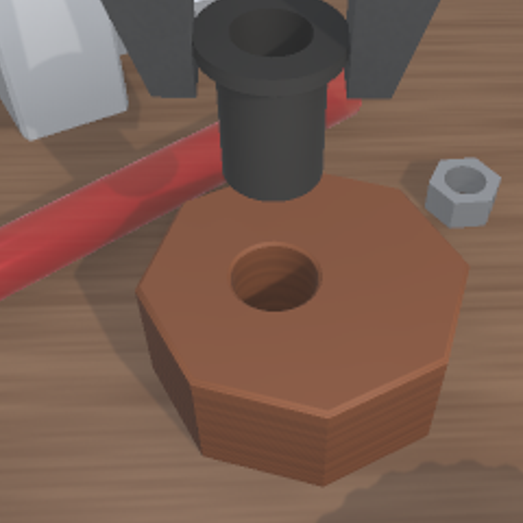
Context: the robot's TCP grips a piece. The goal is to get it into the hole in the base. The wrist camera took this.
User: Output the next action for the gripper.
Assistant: It's lined up and straight, so guide it straight in.
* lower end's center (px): (272, 167)
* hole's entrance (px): (274, 275)
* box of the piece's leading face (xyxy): [222, 135, 323, 201]
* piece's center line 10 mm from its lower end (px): (272, 102)
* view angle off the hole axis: 43°
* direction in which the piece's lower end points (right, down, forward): [-0.04, 0.56, 0.83]
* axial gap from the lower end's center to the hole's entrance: 20.9 mm
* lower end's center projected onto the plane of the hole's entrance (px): (274, 275)
